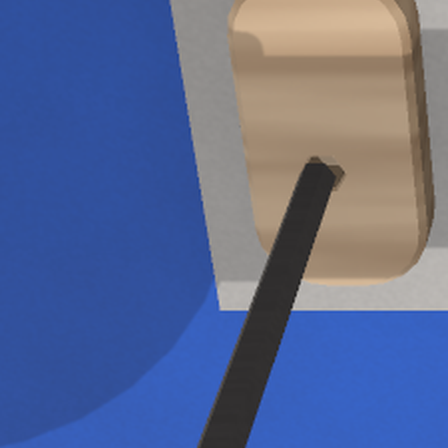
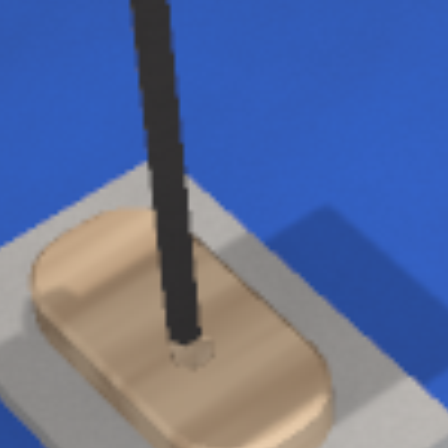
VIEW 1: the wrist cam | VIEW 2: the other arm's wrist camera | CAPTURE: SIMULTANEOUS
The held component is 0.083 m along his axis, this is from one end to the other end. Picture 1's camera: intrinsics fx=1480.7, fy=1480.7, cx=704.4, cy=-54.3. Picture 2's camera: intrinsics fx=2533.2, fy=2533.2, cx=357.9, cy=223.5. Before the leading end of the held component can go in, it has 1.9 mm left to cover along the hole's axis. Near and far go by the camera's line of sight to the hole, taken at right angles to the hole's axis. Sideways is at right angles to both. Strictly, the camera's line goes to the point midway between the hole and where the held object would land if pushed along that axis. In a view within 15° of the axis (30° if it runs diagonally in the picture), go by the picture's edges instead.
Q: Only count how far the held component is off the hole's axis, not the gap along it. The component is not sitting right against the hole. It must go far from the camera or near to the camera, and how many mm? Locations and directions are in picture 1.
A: Far from the camera, by 0.8 mm.

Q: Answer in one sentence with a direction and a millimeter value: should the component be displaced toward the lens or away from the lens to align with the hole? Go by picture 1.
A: It should be displaced 0.8 mm away from the lens.

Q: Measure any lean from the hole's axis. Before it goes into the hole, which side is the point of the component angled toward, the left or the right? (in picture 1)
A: It's angled toward the left.

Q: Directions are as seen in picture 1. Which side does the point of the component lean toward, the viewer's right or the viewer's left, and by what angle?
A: The viewer's left, 2°

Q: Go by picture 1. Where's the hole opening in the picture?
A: [323, 173]

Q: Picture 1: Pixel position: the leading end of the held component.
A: [317, 176]

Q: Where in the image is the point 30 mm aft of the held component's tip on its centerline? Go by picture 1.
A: [245, 378]

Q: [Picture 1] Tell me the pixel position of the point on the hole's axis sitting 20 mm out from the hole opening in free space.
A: [272, 294]

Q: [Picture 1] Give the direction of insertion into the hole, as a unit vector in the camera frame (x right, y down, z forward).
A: [0.00, -0.41, 0.91]

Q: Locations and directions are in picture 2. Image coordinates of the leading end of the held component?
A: [184, 333]

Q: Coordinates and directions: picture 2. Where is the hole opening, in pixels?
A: [191, 350]

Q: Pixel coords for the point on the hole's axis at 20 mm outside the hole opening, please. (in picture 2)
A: [169, 214]

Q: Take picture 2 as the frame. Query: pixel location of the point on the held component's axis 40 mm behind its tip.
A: [152, 35]

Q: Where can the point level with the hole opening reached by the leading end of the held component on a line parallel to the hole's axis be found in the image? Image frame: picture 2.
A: [186, 345]

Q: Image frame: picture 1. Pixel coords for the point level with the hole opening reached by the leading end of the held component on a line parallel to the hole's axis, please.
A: [322, 166]

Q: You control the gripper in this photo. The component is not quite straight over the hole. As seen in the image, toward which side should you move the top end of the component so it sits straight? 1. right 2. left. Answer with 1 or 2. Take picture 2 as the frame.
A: 2

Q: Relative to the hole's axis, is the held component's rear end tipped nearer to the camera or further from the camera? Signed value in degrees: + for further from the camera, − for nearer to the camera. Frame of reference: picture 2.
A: 0

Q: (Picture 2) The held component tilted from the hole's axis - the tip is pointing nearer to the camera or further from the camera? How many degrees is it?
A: 0°
